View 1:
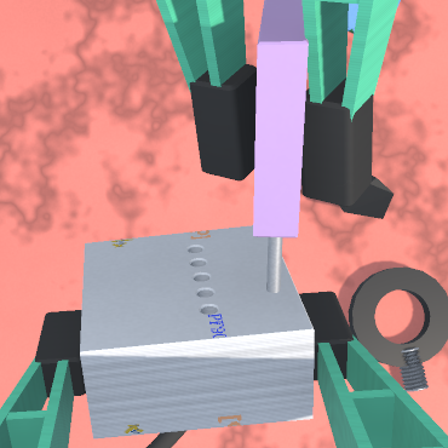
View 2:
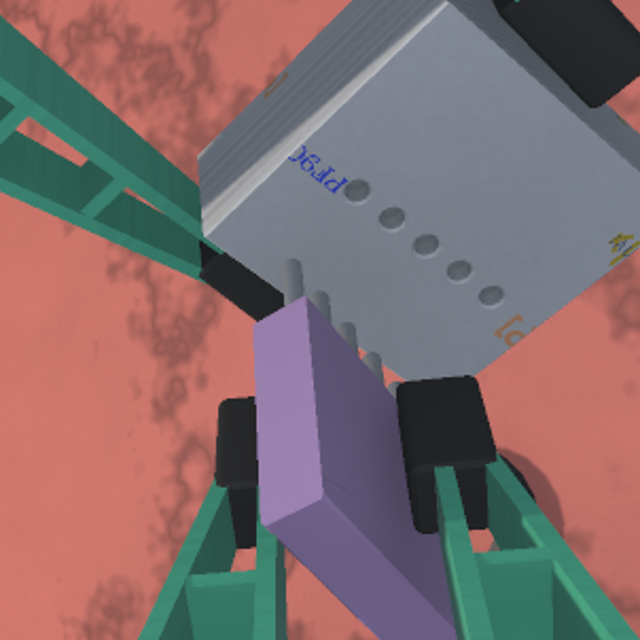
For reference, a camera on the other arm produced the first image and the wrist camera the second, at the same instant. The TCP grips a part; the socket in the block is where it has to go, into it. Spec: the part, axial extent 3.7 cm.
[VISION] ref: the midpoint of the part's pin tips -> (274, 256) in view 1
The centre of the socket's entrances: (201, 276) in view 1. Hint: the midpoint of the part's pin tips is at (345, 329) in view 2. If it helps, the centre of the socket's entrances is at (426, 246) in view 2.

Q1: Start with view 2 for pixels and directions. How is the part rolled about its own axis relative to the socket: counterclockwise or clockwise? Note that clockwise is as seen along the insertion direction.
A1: clockwise
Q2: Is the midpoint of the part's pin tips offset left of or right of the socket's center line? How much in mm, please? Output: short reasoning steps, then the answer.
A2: Tip at (345, 329), socket at (426, 246)
Gap along the axis ≈ 2.4 mm
Pushed straight in, it lands at (343, 315)
Its miss has a component of 97.3 px left
Scale that way ≈ 9.7 px/mm
Offset = 97.3 / 9.7 = 10.0 mm
=> left, 10.0 mm
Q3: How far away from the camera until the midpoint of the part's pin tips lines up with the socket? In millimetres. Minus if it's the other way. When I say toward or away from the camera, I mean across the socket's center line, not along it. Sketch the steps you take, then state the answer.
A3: View 2: tip at (345, 329), socket at (426, 246)
View 1: tip at (274, 256), socket at (201, 276)
Let g be the gap along the axis, d the offset away from view 2's camera, and s the offset to the right in view 2
s ≈ -10.0 mm
In view 2 it looks 5.9 mm out along the axis: 0.59 g + 0.81 d + 0.05 s = 5.9
In view 1 it looks 2.4 mm out along the axis: 0.87 g + 0.43 d + 0.23 s = 2.4
Solving: g = 2.3 mm, d = 6.2 mm
=> -6.2
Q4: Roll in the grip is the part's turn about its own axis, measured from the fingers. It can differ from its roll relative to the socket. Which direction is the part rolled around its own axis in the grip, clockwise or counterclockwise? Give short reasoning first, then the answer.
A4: Across its tip, its midline runs from (338, 333) to (353, 324)
Square in the fingers, that would run from (336, 330) to (355, 328)
So it's rolled about 28° counterclockwise
=> counterclockwise
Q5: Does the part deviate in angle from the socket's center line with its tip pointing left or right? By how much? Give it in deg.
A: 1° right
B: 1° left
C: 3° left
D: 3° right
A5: D
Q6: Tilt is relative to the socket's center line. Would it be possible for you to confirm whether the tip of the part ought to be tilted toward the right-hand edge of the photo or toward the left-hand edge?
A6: It ought to be tilted toward the left-hand edge.
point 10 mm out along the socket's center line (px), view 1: (198, 220)
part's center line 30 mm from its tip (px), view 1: (282, 68)
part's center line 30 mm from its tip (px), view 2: (371, 538)
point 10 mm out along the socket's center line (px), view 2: (443, 304)
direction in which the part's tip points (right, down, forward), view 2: [0.04, -0.65, 0.76]
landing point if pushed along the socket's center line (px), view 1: (275, 270)
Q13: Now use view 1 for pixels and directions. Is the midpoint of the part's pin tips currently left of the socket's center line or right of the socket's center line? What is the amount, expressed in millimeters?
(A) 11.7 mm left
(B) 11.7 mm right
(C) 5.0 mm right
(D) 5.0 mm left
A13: B
